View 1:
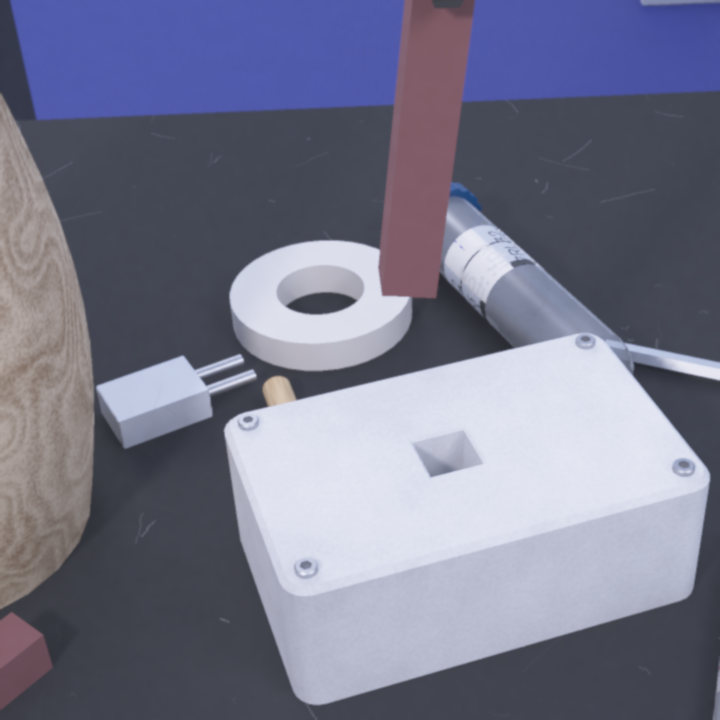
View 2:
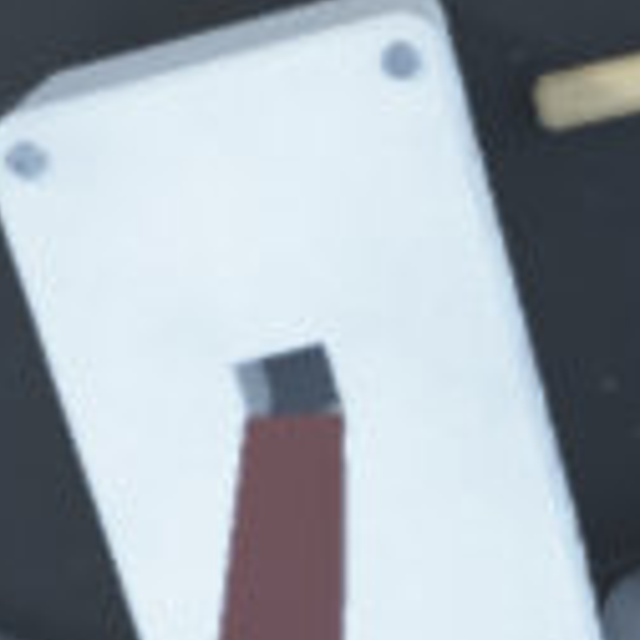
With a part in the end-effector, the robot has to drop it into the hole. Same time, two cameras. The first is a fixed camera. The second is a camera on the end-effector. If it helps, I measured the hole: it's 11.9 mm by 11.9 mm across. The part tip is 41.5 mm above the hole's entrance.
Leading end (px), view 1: (406, 282)
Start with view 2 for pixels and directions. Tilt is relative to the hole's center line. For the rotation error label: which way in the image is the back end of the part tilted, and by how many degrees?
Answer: Right, 3°
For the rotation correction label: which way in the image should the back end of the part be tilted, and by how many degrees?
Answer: Left, 3°
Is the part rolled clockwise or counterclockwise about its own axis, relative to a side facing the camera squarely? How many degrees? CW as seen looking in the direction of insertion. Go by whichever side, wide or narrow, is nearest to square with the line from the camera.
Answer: Counterclockwise, 5°
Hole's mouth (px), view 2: (291, 398)
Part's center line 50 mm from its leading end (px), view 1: (434, 36)
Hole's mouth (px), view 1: (447, 451)
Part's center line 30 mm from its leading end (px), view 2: (286, 615)
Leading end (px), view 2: (296, 459)
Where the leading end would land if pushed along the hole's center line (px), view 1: (412, 443)
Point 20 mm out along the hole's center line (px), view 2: (280, 453)
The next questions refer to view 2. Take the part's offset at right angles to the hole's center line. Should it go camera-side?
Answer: No.
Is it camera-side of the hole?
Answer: Yes.
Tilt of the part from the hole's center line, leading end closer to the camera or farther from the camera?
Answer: Closer
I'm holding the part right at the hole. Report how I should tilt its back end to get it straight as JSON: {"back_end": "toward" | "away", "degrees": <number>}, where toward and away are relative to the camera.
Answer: {"back_end": "toward", "degrees": 7}
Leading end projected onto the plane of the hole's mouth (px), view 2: (316, 343)
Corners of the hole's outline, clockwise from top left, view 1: (411, 440), (463, 427), (484, 462), (430, 475)
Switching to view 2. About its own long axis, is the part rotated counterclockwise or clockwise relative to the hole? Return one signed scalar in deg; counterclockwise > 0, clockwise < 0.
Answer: -14
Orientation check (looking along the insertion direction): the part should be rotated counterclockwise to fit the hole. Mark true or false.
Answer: True
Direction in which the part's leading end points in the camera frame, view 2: [0.01, -0.40, 0.92]
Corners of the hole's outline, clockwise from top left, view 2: (232, 366), (324, 343), (350, 430), (258, 452)
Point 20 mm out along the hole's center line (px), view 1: (446, 377)
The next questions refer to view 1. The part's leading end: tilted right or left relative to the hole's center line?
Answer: Left
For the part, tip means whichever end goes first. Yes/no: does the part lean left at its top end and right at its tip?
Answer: no
